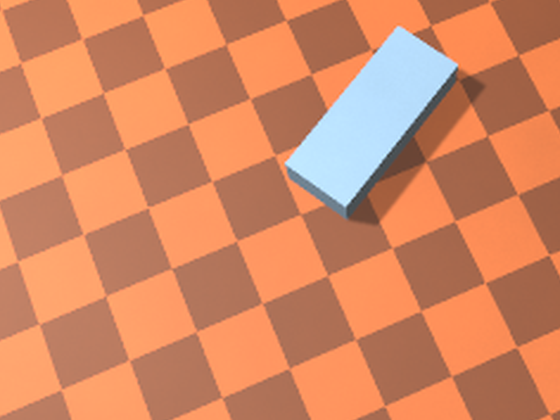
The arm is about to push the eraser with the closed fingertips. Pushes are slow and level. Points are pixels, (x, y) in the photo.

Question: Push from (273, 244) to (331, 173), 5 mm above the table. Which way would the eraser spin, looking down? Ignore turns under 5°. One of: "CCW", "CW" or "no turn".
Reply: no turn
